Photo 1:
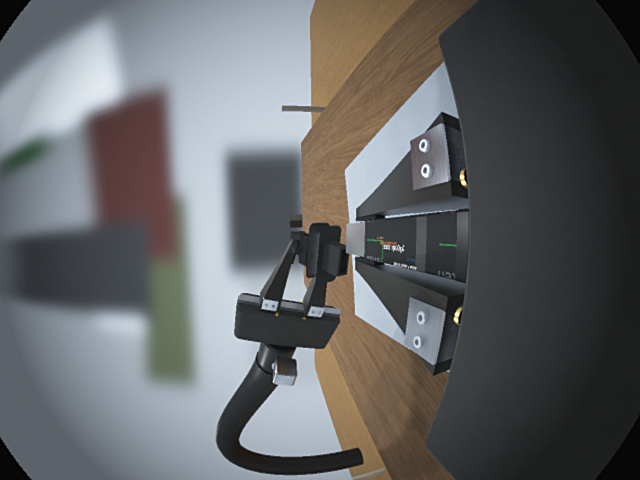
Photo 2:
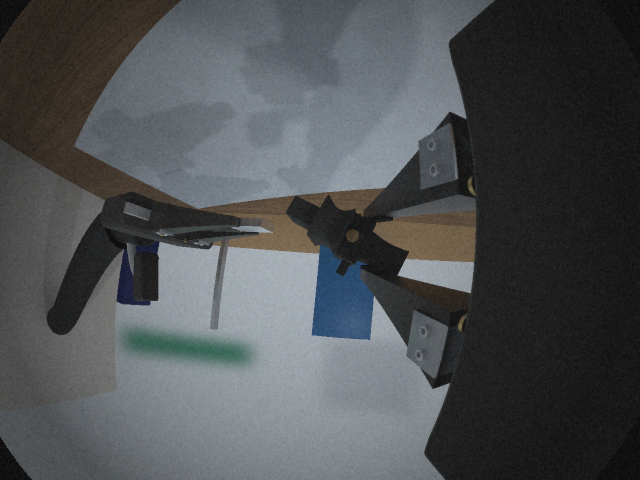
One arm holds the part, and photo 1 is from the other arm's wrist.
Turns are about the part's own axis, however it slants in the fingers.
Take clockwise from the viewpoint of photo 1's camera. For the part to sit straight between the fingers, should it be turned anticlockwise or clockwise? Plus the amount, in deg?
11° clockwise
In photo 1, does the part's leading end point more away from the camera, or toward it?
toward
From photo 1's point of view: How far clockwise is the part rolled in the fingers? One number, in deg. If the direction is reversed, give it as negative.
-11
